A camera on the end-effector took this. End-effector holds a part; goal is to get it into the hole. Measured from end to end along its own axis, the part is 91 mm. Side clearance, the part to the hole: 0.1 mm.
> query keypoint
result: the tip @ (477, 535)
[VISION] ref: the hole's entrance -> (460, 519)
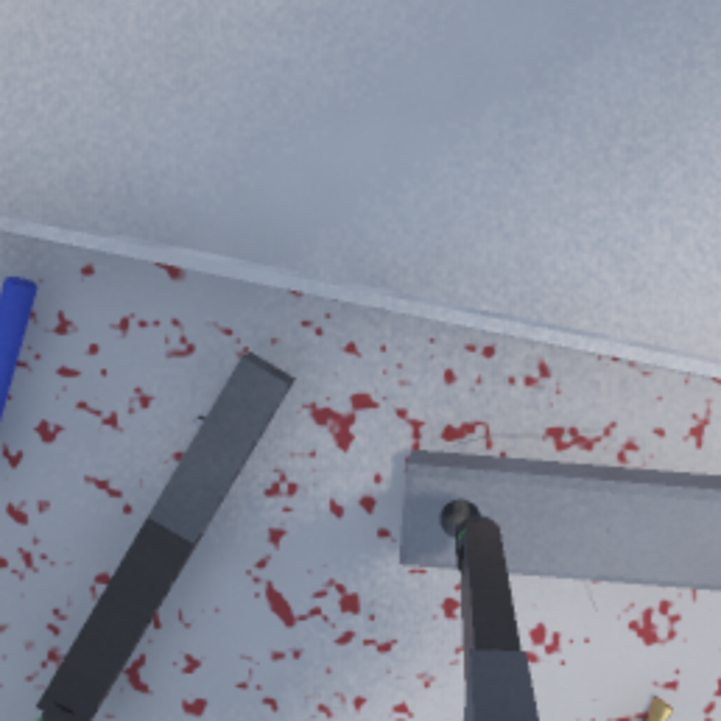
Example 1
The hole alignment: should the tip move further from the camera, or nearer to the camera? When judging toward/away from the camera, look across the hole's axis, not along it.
Further
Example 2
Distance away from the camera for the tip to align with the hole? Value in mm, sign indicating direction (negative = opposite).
3
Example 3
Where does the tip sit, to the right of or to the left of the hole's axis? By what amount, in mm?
Right, 3 mm
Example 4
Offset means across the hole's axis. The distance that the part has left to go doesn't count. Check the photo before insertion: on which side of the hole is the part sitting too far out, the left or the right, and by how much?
The right, 3 mm
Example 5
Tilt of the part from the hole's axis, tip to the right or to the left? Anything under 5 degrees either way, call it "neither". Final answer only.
neither
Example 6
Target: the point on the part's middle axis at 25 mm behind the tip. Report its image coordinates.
(483, 592)
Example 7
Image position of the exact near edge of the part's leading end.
(480, 514)
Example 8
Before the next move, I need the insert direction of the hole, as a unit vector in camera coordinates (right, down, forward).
[-0.01, -0.14, 0.99]
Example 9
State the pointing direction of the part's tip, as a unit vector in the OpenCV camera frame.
[-0.08, -0.15, 0.99]
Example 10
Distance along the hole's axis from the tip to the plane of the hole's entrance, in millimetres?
17 mm
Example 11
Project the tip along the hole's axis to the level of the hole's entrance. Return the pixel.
(480, 506)
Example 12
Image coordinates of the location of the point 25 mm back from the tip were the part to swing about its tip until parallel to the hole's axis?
(472, 591)
